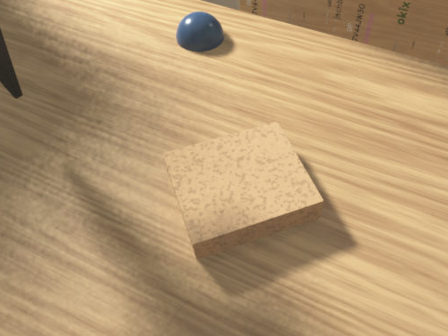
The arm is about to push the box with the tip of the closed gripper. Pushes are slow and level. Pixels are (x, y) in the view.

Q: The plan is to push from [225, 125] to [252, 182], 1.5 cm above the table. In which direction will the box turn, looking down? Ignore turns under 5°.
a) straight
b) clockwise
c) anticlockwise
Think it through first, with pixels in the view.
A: In the view, it goes mostly down.
The center of mass is at [240, 185].
The push's line passes right of the center of mass.
Pushing down, right of the center of mass, turns it clockwise.
Answer: b
